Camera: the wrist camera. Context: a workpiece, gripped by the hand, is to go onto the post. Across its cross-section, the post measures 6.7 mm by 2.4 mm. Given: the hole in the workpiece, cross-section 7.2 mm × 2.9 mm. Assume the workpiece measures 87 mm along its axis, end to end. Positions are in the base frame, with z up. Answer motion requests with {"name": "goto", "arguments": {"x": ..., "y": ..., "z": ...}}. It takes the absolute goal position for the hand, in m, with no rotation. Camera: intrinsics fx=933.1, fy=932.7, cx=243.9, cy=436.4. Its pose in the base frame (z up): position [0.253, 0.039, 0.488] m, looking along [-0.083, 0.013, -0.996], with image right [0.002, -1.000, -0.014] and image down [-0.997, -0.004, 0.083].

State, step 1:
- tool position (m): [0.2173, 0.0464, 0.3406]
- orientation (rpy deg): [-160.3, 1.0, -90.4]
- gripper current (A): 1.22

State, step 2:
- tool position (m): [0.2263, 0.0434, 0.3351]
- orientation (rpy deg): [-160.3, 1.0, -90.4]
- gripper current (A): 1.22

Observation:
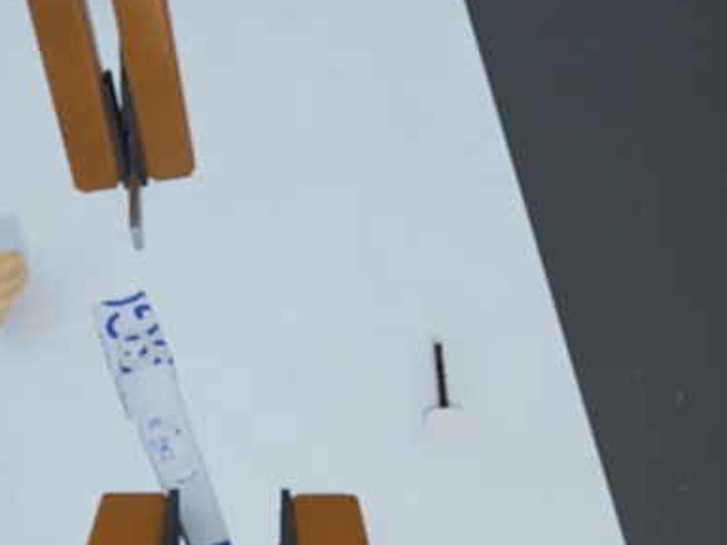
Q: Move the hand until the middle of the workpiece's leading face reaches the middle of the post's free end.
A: {"name": "goto", "arguments": {"x": 0.2449, "y": 0.0428, "z": 0.3189}}
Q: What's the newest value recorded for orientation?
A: [-160.3, 1.0, -90.4]
